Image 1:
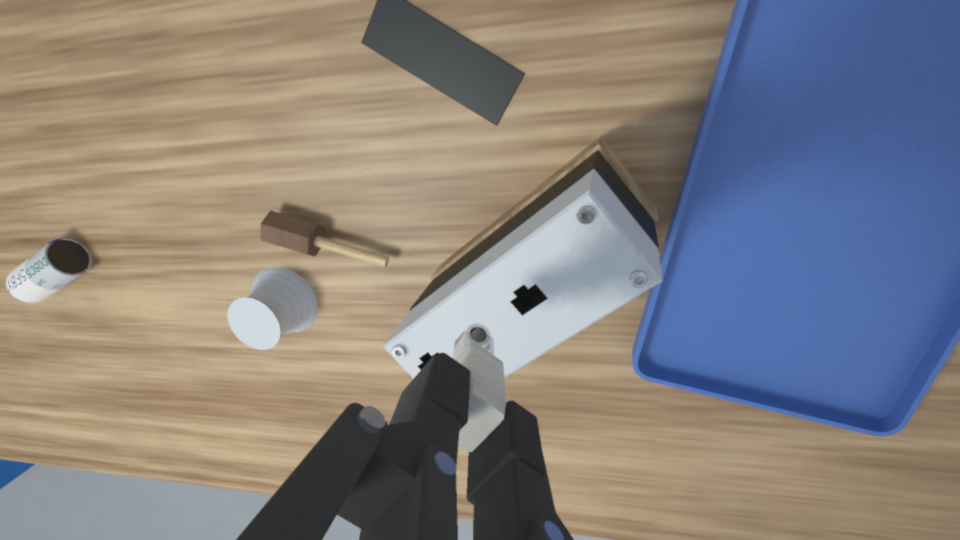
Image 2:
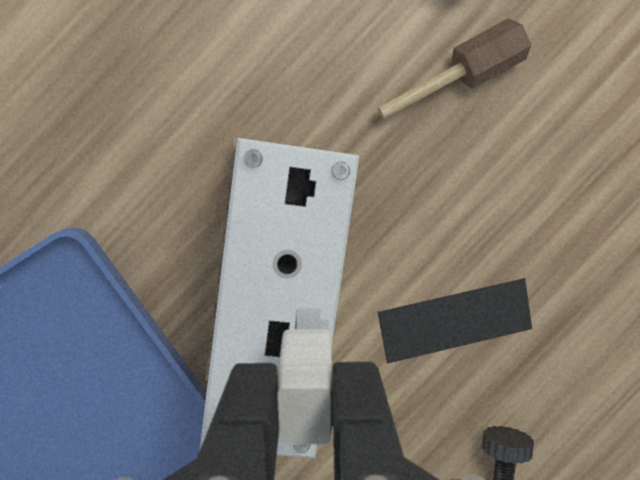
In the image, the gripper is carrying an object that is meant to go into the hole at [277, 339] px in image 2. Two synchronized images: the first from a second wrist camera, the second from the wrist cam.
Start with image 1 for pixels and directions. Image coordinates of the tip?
(473, 345)

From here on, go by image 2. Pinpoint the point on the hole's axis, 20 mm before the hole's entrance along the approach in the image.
(281, 360)

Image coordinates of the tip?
(309, 327)

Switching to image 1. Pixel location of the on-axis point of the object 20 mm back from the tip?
(472, 379)

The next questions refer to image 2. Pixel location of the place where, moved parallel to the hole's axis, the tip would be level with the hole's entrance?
(299, 303)

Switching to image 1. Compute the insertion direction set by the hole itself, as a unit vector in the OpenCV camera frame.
[0.24, -0.39, 0.89]

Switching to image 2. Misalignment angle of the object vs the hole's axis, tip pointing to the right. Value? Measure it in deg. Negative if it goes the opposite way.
10

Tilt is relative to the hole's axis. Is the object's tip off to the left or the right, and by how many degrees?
The right, 10°

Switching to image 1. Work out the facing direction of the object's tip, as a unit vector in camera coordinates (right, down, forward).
[0.01, -0.34, 0.94]

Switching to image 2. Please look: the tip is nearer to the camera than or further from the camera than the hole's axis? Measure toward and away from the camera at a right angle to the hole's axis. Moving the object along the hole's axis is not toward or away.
Nearer

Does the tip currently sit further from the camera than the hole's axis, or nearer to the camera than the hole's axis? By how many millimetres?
Nearer, 9.2 mm

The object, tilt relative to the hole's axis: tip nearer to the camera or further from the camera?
Nearer

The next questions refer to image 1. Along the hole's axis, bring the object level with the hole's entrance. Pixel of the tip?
(492, 306)

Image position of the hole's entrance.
(528, 300)

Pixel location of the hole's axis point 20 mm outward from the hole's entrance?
(518, 328)

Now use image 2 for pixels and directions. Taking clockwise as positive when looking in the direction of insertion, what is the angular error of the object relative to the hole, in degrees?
-10°

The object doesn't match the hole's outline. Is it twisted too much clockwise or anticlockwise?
anticlockwise

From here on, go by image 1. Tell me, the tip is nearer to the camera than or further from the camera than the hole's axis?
Further

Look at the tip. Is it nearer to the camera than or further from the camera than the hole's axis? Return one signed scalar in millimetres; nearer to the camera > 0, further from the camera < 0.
-8.1
